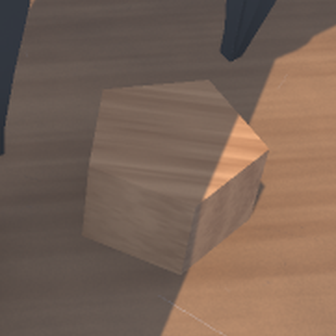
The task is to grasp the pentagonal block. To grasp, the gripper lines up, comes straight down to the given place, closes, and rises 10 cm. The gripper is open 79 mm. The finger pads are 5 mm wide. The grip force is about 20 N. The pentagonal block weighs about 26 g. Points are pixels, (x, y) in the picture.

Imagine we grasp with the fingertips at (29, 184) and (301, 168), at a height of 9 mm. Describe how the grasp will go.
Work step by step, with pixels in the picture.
Way in: clear.
The fingers overlap it by 19 mm from their tips.
Width at the pads: 43 mm
Once gripped, the pads press on it about 20° from head-on.
Weight: about 26 g
Center of mass: (166, 172), 3 mm horizontally from the middle of where it's gripped
The pads can hold that.
Answer: It's held firmly, and lifts cleanly.
